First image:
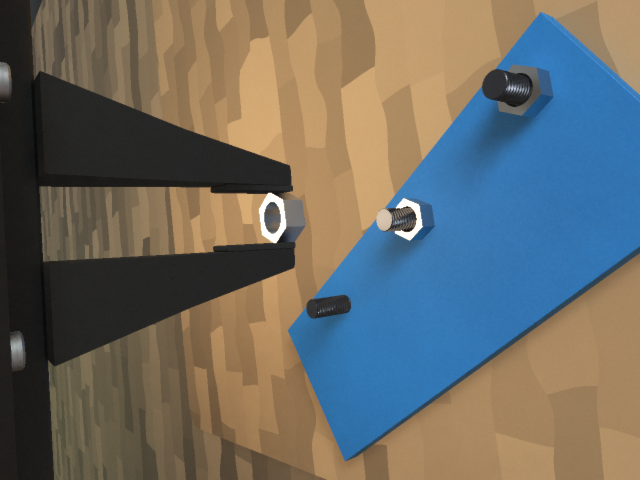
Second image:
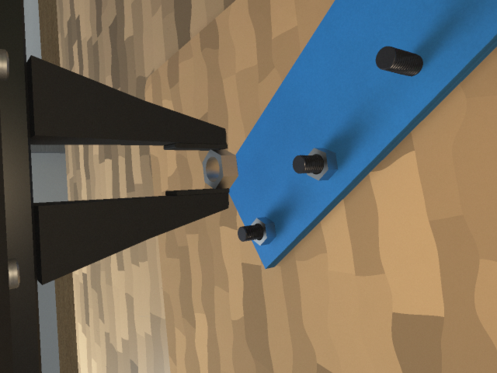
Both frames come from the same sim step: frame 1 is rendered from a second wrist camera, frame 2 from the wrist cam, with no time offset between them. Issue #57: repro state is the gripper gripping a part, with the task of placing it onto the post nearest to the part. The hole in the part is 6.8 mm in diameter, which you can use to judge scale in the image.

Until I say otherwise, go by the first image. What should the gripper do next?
Shift the part 0.001 m down in the image. Then guide it straight on.
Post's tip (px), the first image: (383, 219)
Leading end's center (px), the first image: (292, 217)
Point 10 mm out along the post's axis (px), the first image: (353, 220)
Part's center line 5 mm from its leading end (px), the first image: (272, 217)
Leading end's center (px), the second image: (228, 168)
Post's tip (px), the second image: (298, 164)
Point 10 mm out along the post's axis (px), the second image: (274, 164)
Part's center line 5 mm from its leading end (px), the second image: (212, 169)
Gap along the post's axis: 0.027 m
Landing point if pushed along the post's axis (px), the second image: (298, 167)
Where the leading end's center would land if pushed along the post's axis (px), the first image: (383, 215)
